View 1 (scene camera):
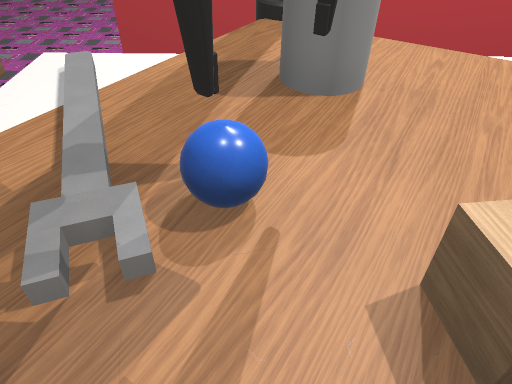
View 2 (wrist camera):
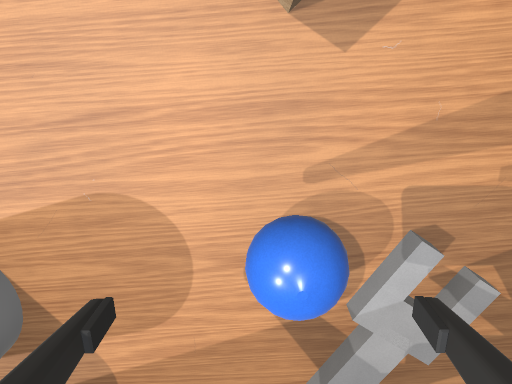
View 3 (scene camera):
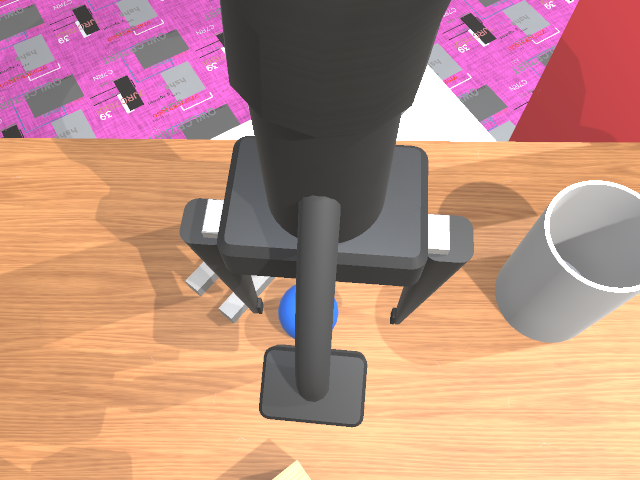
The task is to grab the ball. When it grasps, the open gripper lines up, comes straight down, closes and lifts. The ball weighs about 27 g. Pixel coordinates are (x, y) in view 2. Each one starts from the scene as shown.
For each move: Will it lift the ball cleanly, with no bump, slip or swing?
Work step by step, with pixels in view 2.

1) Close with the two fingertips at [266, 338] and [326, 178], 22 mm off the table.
Way in: clear.
The fingers overlap it by 22 mm from their tips.
Width at the pads: 44 mm
Once gripped, the pads press on it head-on.
Weight: about 27 g
Center of mass: [296, 265], 2 mm horizontally from the middle of where it's gripped
The pads can hold that.
Answer: Yes.

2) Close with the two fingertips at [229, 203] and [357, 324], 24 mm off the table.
Way in: clear.
The fingers overlap it by 20 mm from their tips.
Width at the pads: 43 mm
Once gripped, the pads press on it about 10° from head-on.
Weight: about 27 g
Center of mass: [296, 265], 0 mm horizontally from the middle of where it's gripped
The pads can hold that.
Answer: Yes.

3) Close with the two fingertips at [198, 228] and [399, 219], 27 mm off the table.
Way in: clear.
The fingers overlap it by 8 mm from their tips.
They only catch its edge, so the first finger pushes it aside.
Answer: No.
